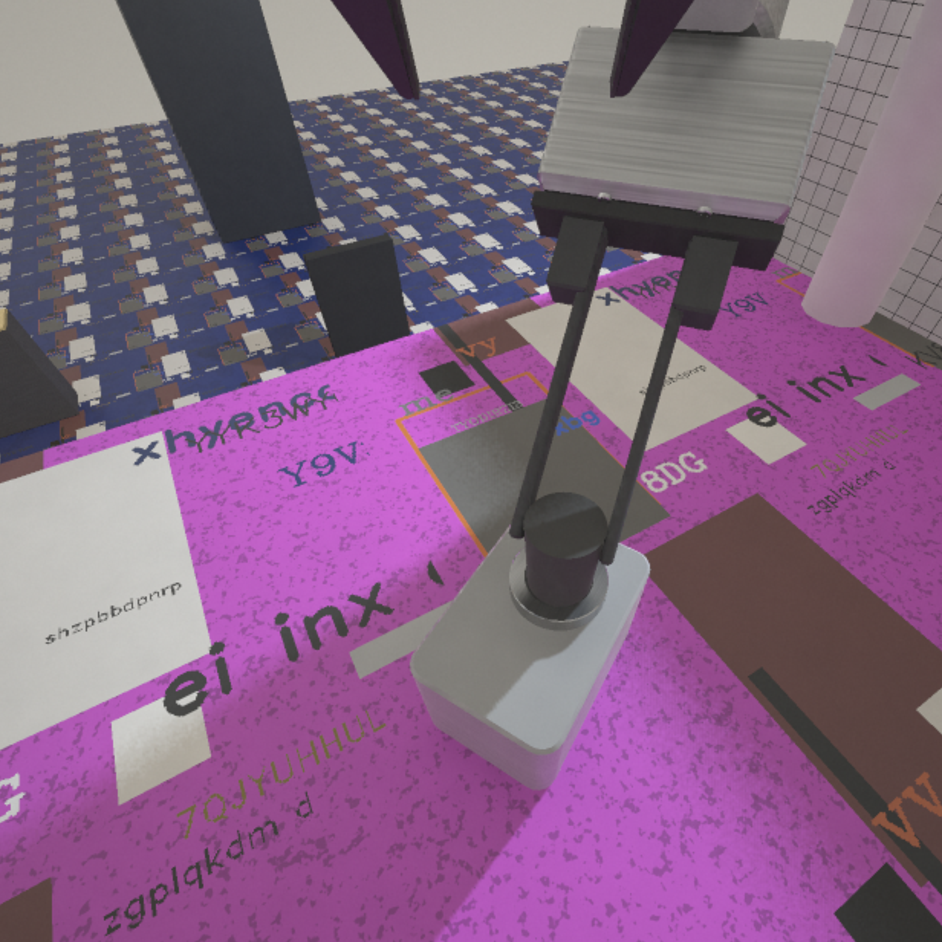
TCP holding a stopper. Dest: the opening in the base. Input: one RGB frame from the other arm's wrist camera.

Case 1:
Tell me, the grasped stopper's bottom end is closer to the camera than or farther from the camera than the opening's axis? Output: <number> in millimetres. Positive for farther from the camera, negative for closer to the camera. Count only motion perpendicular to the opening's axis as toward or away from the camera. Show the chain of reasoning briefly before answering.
Lower end at (559, 577), opening at (558, 576)
Gap along the axis ≈ 1.9 mm
Pushed straight in, it lands at (559, 580)
Its miss has a component of 3.9 px closer to the camera
Scale that way ≈ 2.1 px/mm
Offset = 3.9 / 2.1 = 1.9 mm
So: -1.9
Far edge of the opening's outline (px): (561, 547)
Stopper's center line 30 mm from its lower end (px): (564, 533)
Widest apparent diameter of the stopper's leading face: 65 px
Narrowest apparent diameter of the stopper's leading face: 55 px
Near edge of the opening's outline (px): (555, 606)
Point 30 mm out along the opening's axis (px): (563, 532)
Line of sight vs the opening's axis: 32 degrees
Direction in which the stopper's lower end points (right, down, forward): [0.00, 0.63, 0.78]
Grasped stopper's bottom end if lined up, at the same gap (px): (559, 573)
